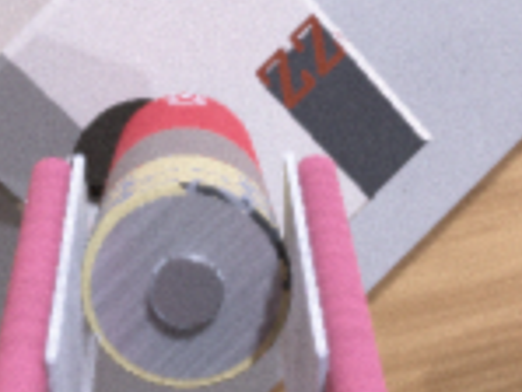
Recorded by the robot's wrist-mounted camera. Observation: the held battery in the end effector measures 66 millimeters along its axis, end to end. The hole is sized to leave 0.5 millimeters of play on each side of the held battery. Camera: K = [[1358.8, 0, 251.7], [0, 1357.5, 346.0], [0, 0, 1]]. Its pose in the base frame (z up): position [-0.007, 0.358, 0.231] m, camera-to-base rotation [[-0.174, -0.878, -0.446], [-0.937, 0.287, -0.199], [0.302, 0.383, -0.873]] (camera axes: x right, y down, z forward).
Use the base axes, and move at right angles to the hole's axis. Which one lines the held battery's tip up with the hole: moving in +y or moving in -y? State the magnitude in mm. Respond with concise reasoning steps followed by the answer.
Move right ≈ -5.1 mm, along [-0.18, -0.98, 0.00]
Move down in the image ≈ 1.5 mm, along [-0.98, 0.18, 0.00]
y: -5.1 × -0.98 + 1.5 × 0.18 = 5.3 mm
=> +y, 5.3 mm

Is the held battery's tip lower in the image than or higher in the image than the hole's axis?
higher

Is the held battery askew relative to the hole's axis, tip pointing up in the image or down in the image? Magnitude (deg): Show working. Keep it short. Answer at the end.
Tip at [185, 163]
50 mm back along its center line: [186, 249]
If it were straight, that would be at [316, 296]
The difference has a component of 54.7 px up in the image
At about 9.58 px/mm, that's 54.7 / 9.58 = 5.7 mm
Its back end leans asin(5.7 / 50) = 7° that way, so its tip points down in the image
=> down, 7°

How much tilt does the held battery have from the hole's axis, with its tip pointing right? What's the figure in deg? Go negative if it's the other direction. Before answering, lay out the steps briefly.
Tip at [185, 163]
50 mm back along its center line: [186, 249]
If it were straight, that would be at [316, 296]
The difference has a component of 124.9 px left
At about 9.81 px/mm, that's 124.9 / 9.81 = 12.7 mm
Its back end leans asin(12.7 / 50) = 15° that way, so its tip points right
=> 15

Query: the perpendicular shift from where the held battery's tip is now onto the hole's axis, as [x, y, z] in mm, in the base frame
[-0.6, 5.3, 0.0]

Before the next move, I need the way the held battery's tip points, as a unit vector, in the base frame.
[-0.16, -0.23, -0.96]

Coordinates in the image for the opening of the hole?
[141, 169]

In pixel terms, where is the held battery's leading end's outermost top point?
[184, 93]

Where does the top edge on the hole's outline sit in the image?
[138, 98]

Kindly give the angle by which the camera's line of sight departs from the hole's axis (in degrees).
21°

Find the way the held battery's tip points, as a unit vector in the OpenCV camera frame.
[-0.05, -0.29, 0.95]

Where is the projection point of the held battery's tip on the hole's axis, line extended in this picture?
[148, 177]

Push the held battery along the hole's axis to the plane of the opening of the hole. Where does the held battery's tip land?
[178, 155]
